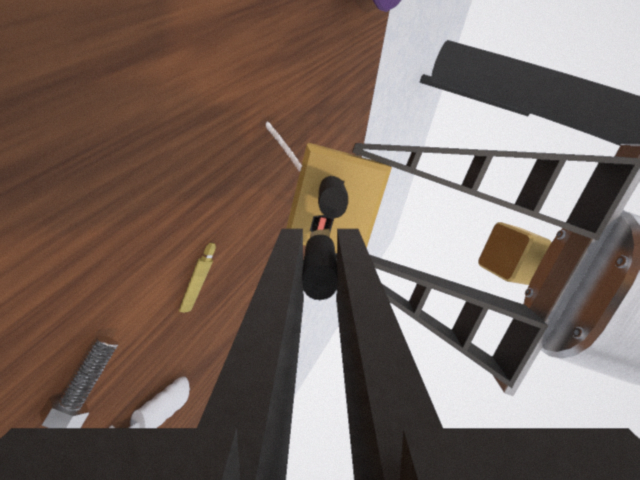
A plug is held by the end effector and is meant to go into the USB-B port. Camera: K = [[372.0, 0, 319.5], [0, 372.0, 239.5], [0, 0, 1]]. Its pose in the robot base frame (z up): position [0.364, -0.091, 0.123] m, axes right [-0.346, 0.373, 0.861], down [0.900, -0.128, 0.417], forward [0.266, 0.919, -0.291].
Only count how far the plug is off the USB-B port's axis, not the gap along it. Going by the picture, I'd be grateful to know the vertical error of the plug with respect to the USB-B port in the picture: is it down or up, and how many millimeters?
Down, 1 mm
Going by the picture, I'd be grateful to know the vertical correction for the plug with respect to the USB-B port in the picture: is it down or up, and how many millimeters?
Up, 1 mm
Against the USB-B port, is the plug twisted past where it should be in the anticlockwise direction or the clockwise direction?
anticlockwise
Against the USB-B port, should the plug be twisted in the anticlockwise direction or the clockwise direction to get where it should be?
clockwise
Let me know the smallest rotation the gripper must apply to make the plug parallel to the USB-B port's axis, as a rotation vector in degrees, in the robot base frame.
[0, 0, 0]
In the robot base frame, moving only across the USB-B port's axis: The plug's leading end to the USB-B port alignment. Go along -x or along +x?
-x
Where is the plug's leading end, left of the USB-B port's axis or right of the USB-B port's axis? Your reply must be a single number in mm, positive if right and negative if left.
0
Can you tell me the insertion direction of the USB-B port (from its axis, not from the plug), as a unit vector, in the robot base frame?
[0.00, 0.92, -0.39]
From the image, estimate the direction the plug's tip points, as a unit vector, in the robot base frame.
[0.00, 0.92, -0.39]
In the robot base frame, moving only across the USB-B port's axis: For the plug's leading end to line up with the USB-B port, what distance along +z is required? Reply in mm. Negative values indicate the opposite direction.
0
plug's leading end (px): [320, 239]
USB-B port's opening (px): [321, 225]
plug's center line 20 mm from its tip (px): [320, 256]
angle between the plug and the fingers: 1.1 deg
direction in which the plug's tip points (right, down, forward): [0.00, -0.28, 0.96]
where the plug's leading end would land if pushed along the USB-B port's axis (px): [320, 229]
